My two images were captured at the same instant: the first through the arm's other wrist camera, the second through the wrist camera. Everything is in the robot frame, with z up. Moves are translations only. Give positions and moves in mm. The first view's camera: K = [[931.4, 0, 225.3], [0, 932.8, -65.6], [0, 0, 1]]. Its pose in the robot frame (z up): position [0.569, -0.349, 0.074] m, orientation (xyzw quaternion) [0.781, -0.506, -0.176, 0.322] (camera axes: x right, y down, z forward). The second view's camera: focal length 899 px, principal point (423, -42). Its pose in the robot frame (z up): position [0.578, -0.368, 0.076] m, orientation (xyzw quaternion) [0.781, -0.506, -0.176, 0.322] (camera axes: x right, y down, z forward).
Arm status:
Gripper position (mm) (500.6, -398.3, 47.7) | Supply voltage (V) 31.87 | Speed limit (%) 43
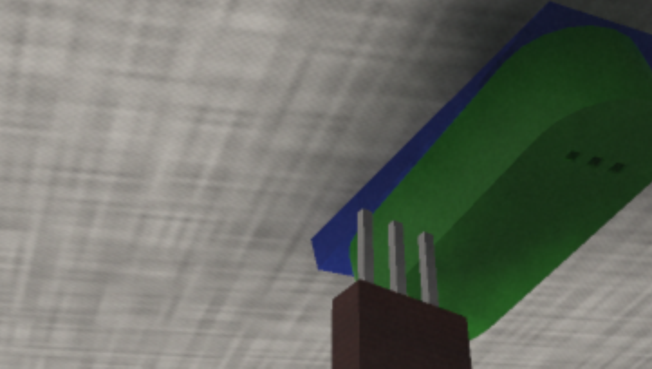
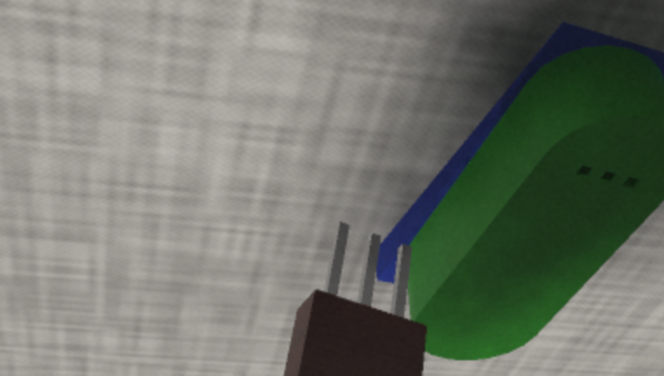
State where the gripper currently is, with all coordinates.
(500.6, -398.3, 47.7)

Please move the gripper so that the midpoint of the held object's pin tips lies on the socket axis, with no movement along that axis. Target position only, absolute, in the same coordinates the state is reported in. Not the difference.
(501.4, -430.6, 47.6)

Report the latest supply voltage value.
31.87 V
